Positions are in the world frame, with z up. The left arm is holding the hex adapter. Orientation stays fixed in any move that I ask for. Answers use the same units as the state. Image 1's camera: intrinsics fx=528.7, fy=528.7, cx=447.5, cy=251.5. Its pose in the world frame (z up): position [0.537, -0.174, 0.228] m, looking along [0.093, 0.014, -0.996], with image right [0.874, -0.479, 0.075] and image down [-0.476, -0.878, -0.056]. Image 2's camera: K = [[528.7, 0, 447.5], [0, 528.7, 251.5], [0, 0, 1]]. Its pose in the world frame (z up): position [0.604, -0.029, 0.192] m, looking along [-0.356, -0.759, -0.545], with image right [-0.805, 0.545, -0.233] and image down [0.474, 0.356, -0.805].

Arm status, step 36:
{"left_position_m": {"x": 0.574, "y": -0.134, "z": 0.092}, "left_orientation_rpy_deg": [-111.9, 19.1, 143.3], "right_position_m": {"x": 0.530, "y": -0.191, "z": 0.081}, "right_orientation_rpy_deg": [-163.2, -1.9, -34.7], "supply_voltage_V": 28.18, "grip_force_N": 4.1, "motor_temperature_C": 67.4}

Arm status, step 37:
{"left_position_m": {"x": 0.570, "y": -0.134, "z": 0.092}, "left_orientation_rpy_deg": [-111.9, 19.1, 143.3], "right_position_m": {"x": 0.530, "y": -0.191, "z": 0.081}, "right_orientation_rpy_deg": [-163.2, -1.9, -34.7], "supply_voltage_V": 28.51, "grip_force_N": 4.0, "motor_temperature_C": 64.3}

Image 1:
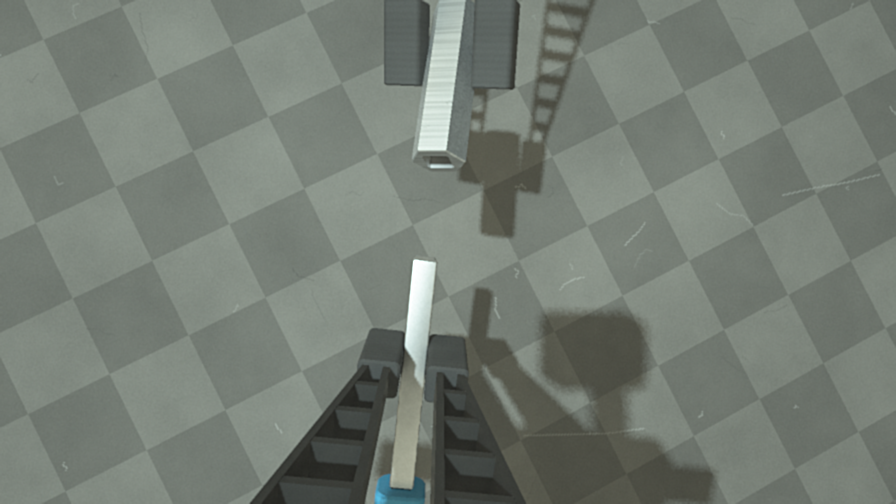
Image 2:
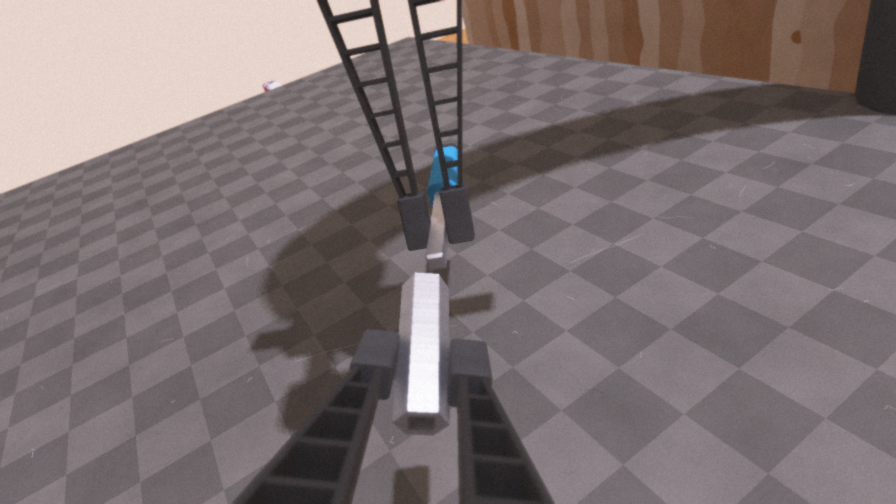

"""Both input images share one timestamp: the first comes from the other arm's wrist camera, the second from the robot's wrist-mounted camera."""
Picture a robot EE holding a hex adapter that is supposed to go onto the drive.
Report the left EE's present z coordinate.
0.092
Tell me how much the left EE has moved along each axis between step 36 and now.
{"x": -0.004, "y": 0.000, "z": 0.000}
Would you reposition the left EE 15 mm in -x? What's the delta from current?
{"x": -0.015, "y": 0.000, "z": 0.000}
